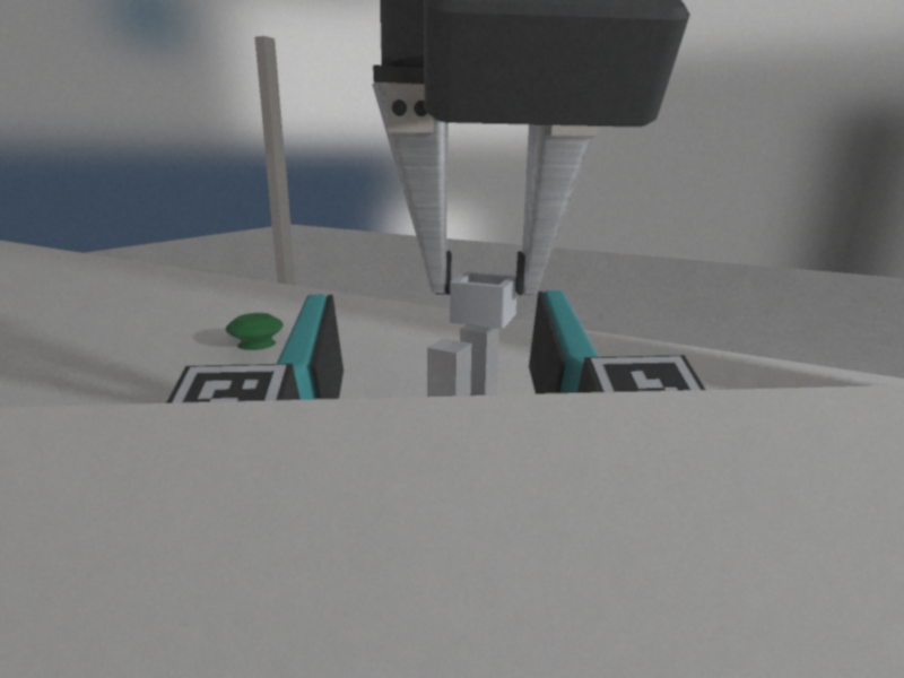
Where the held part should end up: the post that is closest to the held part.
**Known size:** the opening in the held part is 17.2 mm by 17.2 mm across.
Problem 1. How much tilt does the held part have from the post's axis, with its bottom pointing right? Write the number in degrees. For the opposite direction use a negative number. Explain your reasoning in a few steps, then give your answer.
Bottom at (483,318)
10 mm back along its center line: (484,296)
If it were straight, that would be at (484,296)
The difference has a component of 0.0 px right
At about 2.32 px/mm, that's 0.0 / 2.32 = 0.0 mm
Its rear end leans asin(0.0 / 10) = 0° that way
Answer: 0

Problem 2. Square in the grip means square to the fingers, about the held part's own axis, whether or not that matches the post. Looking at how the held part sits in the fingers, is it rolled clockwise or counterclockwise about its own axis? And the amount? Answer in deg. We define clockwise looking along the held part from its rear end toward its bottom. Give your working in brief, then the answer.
Across its bottom, its midline runs from (457,315) to (510,321)
Square in the fingers, that would run from (456,318) to (510,318)
So it's rolled about 22° clockwise
Answer: Clockwise, 22°

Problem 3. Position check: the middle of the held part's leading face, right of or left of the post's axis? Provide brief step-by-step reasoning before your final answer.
Bottom at (483,318), post at (479,327)
Gap along the axis ≈ 3.8 mm
Pushed straight on, it lands at (483,326)
Its miss has a component of 3.4 px right
Scale that way ≈ 2.28 px/mm
Offset = 3.4 / 2.28 = 1.5 mm
Answer: Right

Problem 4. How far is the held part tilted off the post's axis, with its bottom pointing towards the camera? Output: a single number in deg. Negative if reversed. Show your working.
Bottom at (483,318)
10 mm back along its center line: (484,296)
If it were straight, that would be at (484,296)
The difference has a component of 0.0 px away from the camera
At about 0.57 px/mm, that's 0.0 / 0.57 = 0.0 mm
Its rear end leans asin(0.0 / 10) = 0° that way
Answer: 0

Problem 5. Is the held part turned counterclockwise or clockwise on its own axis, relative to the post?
Counterclockwise
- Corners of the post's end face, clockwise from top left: (459,328), (473,321), (499,325), (487,333)
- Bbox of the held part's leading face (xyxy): [449, 309, 516, 329]
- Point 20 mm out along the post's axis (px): (481,282)
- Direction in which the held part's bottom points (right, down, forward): [-0.01, 0.95, 0.32]
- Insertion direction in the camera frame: [-0.01, 0.95, 0.32]
